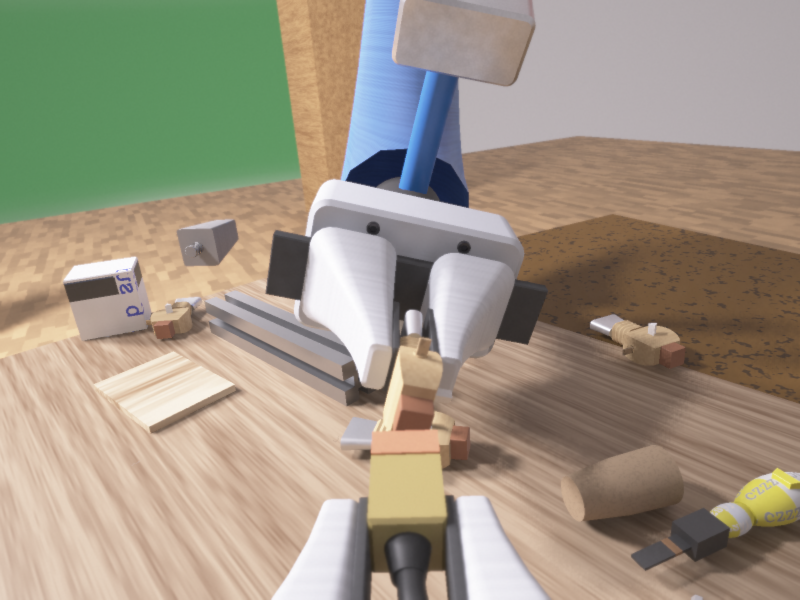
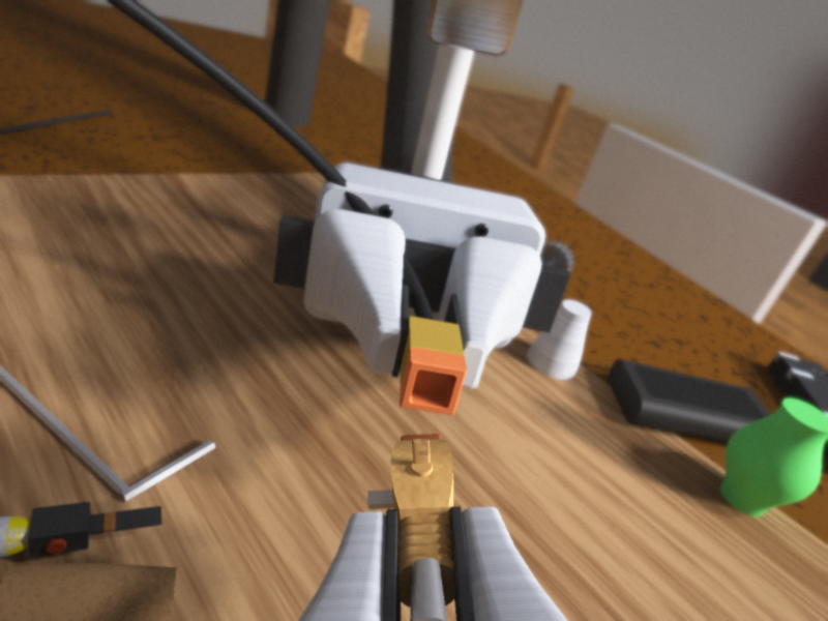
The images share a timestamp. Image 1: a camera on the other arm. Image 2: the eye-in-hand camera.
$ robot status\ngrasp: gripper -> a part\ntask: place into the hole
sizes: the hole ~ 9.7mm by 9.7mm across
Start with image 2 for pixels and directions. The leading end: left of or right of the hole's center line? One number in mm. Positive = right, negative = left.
-3.5
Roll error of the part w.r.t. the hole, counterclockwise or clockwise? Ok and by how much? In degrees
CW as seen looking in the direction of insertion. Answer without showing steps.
counterclockwise, 14.0 degrees
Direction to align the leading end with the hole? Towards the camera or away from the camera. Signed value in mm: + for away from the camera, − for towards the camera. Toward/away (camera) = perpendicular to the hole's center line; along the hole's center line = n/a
-4.5
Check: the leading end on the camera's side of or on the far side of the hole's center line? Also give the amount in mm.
far side, 4.5 mm
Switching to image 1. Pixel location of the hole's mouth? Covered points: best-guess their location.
[405, 454]
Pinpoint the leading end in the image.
[413, 425]
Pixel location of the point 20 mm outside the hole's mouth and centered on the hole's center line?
[404, 398]
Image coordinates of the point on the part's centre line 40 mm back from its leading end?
[409, 342]
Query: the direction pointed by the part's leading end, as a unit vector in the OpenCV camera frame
[0.01, 0.44, -0.90]
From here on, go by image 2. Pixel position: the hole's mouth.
[432, 389]
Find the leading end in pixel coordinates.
[421, 449]
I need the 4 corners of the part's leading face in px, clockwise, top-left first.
[401, 435], [439, 433], [440, 463], [403, 464]
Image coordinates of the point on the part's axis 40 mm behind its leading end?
[428, 618]
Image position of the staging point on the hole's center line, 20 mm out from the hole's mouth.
[437, 444]
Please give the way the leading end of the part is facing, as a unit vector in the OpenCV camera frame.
[-0.02, -0.45, 0.89]
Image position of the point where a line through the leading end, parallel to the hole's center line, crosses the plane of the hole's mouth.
[419, 405]
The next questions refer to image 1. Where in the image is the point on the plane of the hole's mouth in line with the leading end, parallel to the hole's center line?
[416, 473]
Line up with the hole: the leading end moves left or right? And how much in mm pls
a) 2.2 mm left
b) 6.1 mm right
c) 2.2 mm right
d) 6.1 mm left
a
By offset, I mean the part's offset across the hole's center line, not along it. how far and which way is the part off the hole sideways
2.2 mm right
